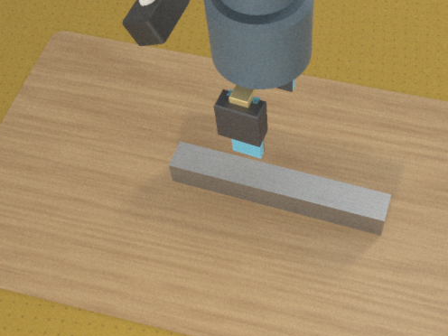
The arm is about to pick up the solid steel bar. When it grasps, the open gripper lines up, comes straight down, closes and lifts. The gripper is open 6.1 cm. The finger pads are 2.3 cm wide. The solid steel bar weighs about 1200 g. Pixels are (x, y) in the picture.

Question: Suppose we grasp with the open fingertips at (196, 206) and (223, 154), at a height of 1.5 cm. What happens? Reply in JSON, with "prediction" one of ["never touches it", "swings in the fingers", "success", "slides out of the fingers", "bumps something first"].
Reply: {"prediction": "swings in the fingers"}
